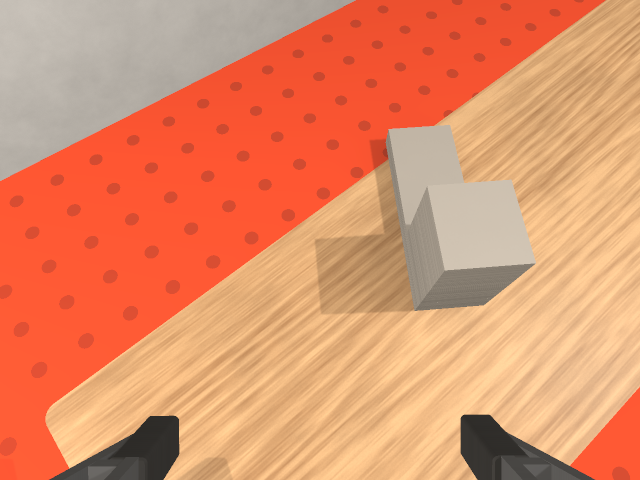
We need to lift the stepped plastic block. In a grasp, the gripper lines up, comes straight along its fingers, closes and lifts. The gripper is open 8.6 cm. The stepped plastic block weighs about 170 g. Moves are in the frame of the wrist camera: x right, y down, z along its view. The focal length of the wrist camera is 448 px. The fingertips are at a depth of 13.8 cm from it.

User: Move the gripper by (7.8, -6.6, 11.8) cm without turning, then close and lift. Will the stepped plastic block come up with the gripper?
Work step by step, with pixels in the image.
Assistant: Open fingertips: (380, 229) and (531, 228)
Their height above the table: 3.7 cm
Way in: clear.
The fingers overlap it by 4.2 cm from their tips.
Width at the pads: 4.4 cm
Once gripped, the pads press on it head-on.
Weight: about 170 g
Center of mass: (448, 230)
The pads can hold that.
Answer: Yes.
